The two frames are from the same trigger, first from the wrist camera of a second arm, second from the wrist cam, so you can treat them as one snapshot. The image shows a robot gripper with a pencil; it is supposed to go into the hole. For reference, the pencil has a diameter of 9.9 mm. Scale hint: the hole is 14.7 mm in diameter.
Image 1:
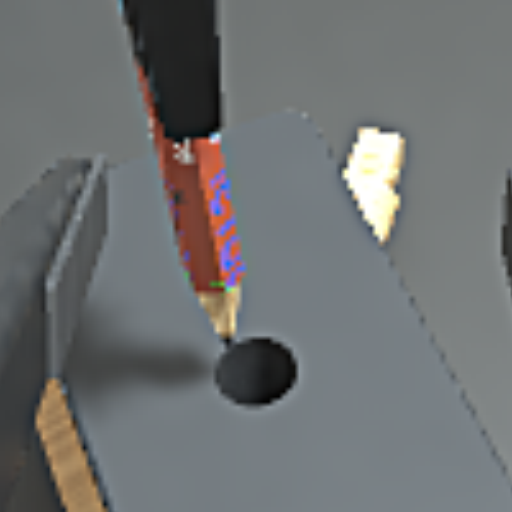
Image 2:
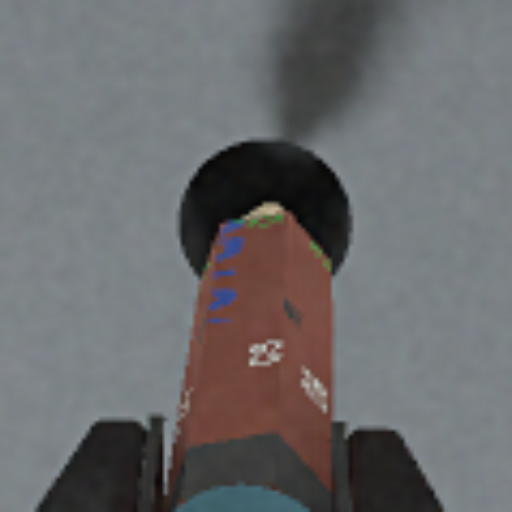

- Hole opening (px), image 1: [256, 371]
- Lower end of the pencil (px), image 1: [229, 346]
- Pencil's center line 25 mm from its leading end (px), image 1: [211, 258]
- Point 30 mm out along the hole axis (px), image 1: [238, 266]
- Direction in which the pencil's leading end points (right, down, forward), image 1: [0.06, 0.61, 0.79]
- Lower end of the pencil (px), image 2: [270, 206]
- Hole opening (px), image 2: [265, 224]
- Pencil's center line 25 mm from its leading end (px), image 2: [264, 288]
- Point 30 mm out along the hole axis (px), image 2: [263, 328]
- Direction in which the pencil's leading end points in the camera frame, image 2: [0.00, -0.36, 0.93]
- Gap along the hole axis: 0.008 m
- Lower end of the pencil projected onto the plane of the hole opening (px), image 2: [270, 181]
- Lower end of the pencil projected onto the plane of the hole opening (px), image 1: [234, 374]

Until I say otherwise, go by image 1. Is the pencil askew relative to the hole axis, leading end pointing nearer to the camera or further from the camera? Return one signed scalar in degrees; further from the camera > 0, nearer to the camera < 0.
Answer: 1

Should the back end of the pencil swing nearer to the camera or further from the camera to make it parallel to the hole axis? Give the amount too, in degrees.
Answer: 1° further

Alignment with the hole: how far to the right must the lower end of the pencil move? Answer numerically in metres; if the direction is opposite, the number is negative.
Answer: 0.004

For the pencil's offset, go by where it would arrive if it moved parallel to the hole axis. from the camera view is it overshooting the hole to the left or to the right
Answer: to the left

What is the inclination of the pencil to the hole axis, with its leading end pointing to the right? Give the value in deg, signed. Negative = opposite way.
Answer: 1

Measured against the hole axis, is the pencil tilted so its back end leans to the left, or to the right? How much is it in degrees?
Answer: 1° left

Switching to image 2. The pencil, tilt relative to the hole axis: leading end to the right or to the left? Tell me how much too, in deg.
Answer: 1° right
